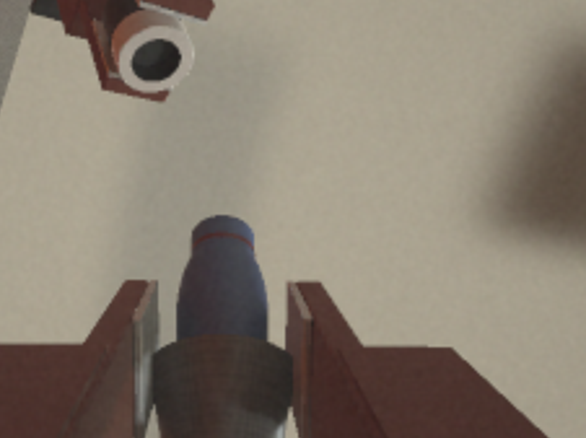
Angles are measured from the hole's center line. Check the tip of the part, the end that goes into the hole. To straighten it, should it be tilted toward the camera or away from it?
Toward the camera
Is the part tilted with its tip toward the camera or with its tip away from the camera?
It's tilted 7° with its tip away from the camera.
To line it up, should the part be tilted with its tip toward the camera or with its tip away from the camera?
Tilt it 7° with its tip toward the camera.
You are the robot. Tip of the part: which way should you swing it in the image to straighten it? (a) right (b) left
b
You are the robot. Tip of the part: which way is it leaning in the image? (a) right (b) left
a
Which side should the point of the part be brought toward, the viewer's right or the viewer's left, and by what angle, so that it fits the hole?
The viewer's left, 16°
